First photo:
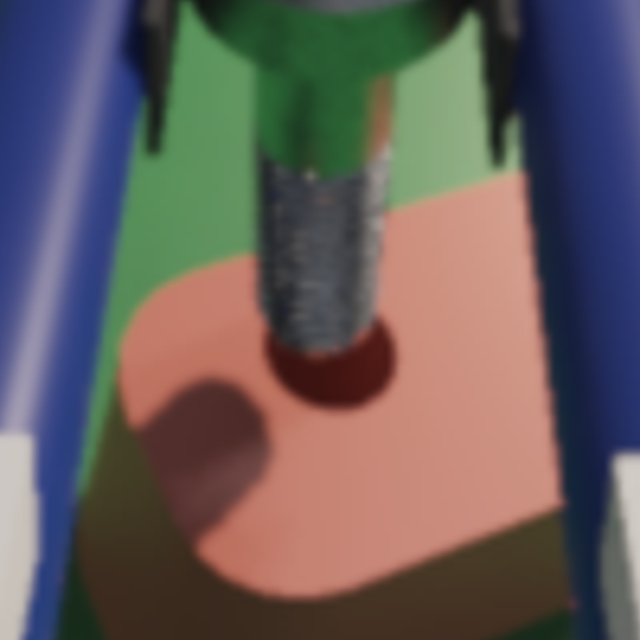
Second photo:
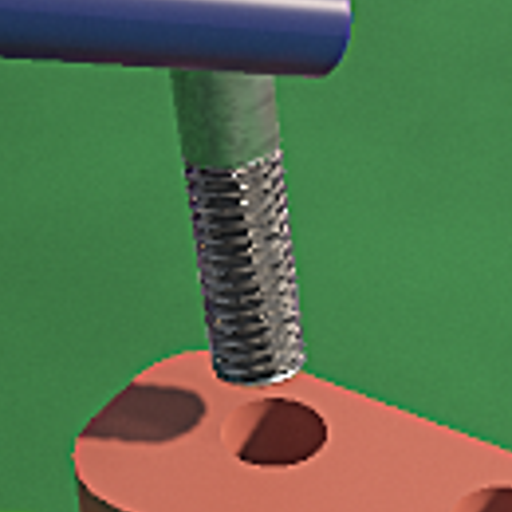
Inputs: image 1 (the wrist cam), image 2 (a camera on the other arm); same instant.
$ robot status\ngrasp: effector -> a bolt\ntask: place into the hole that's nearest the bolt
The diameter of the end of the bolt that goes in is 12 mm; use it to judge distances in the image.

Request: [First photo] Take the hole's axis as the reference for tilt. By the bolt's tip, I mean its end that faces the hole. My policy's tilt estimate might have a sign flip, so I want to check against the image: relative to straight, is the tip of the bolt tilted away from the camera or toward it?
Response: The tip is tilted away from the camera.
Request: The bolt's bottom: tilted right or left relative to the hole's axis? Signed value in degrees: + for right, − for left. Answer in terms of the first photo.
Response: 9.7
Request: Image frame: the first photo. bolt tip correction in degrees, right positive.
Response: -9.7
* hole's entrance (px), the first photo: (330, 349)
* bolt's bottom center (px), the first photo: (316, 301)
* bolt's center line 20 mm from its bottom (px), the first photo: (321, 181)
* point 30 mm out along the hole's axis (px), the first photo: (403, 177)
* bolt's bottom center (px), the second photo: (259, 365)
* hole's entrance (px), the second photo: (274, 431)
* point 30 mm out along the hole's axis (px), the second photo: (271, 233)
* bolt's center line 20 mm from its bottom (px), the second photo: (240, 219)
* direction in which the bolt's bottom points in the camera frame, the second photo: [0.08, 0.80, 0.59]
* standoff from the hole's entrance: 8.5 mm
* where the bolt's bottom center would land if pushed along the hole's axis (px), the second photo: (260, 418)
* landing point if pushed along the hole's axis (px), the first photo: (298, 346)
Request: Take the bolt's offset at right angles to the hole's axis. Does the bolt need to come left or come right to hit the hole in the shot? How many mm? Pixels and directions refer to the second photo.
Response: Right, 1.7 mm
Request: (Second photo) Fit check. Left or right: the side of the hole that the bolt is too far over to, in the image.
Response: Left
